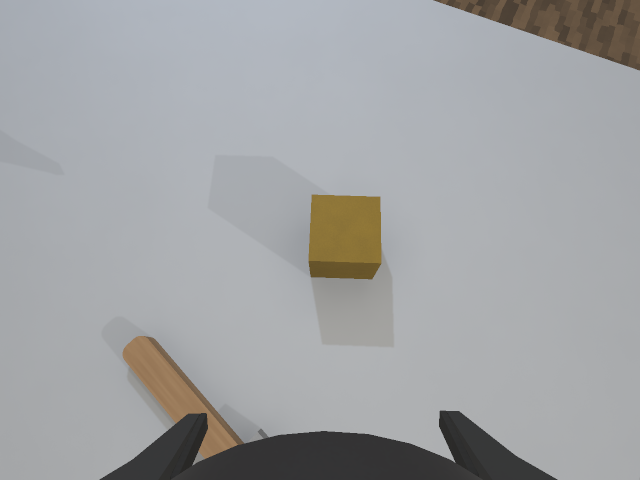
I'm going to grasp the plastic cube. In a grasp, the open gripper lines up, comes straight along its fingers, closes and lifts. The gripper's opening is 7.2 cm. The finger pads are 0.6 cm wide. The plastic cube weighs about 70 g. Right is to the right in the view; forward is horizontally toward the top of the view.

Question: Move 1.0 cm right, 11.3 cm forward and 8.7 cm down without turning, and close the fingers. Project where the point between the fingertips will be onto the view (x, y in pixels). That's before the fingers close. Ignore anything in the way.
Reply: (339, 203)

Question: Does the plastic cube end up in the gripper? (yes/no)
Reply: yes

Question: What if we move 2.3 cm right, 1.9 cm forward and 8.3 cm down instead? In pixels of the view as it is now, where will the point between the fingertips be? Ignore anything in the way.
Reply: (365, 360)

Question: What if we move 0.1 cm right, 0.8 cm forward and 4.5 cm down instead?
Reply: (326, 383)

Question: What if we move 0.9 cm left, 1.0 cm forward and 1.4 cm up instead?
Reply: (292, 387)
